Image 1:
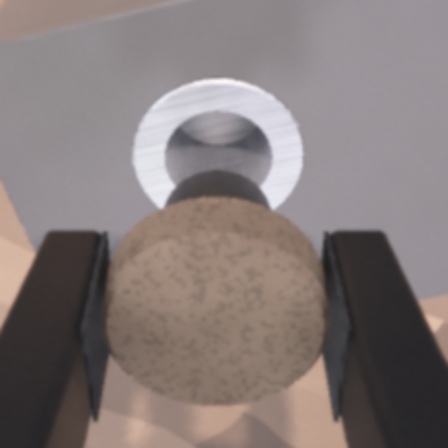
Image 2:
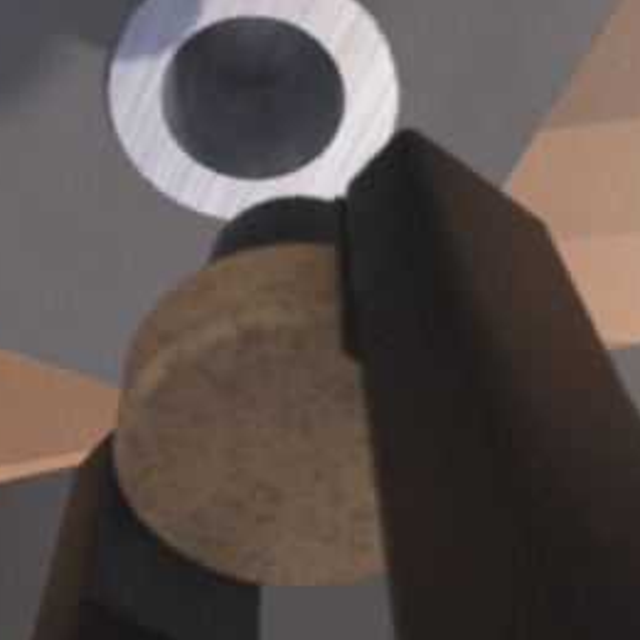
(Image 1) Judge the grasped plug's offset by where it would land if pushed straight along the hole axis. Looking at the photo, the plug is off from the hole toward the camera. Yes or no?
Yes

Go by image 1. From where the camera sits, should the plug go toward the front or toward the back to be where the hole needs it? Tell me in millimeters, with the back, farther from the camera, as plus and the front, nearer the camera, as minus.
+6.1 mm
